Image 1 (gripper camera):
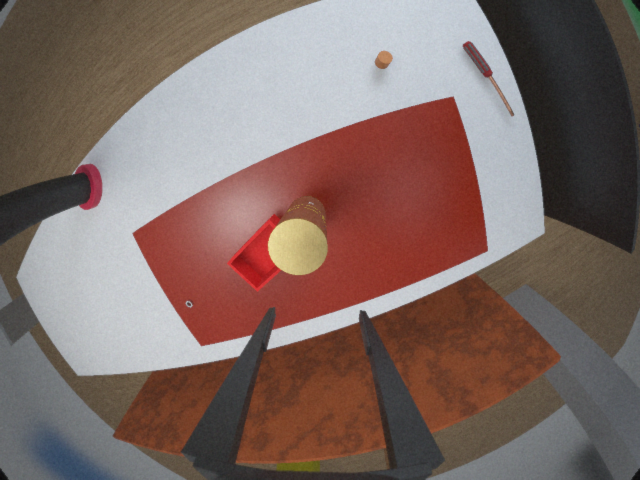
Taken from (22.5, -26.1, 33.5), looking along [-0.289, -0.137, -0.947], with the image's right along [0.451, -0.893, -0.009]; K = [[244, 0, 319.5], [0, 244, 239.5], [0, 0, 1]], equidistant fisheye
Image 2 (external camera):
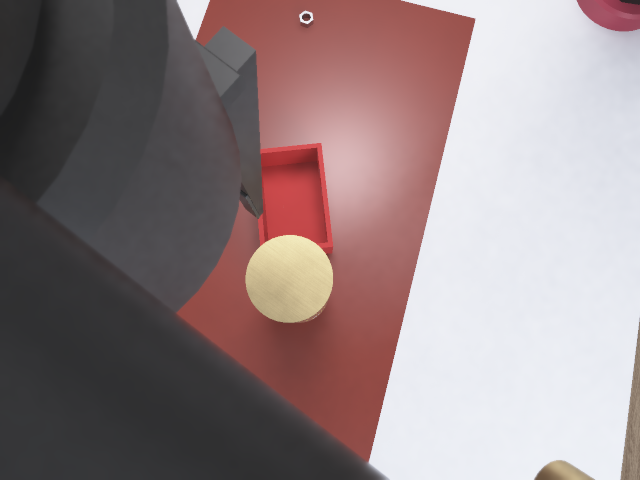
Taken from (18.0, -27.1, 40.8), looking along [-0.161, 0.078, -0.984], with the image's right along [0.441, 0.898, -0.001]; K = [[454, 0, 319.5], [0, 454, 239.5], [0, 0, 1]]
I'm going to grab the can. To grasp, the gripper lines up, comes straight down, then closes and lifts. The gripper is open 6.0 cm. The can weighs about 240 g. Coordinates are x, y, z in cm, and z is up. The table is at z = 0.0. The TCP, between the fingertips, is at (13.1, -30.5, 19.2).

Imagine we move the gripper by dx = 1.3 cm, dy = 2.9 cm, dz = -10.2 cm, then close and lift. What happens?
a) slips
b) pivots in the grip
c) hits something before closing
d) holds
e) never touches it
d

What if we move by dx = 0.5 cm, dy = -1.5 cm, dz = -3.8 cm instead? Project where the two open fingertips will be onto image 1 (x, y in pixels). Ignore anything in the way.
(301, 288) and (370, 290)

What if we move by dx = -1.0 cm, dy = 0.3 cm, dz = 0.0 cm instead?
(266, 319) and (347, 322)

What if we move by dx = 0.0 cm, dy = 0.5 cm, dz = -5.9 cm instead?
(281, 272) and (345, 274)

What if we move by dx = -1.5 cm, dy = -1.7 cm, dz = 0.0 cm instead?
(289, 333) and (367, 335)

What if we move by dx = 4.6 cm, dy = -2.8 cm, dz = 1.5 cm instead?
(342, 287) and (433, 287)

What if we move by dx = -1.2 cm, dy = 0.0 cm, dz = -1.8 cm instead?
(273, 309) and (348, 312)

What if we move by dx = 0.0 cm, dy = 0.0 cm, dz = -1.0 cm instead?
(277, 304) and (357, 306)

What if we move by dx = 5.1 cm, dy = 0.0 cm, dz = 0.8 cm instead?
(304, 259) and (401, 261)
